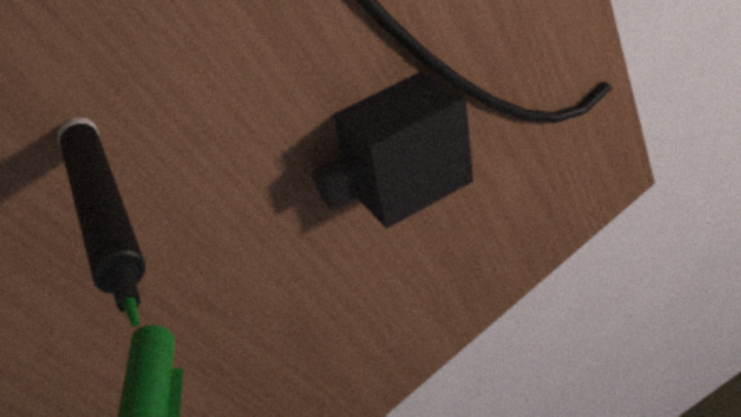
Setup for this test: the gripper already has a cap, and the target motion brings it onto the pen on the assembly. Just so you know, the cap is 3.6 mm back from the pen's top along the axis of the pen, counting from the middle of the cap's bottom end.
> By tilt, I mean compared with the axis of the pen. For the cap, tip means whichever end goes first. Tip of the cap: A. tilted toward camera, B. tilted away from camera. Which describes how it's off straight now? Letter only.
B
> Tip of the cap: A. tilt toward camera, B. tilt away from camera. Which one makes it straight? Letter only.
A
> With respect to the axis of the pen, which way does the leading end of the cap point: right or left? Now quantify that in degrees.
Right, 20°
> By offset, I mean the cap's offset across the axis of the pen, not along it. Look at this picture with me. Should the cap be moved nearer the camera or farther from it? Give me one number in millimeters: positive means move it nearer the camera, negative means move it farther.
+2.8 mm
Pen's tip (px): (135, 324)
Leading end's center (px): (153, 340)
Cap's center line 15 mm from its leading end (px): (144, 401)
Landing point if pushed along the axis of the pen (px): (149, 327)
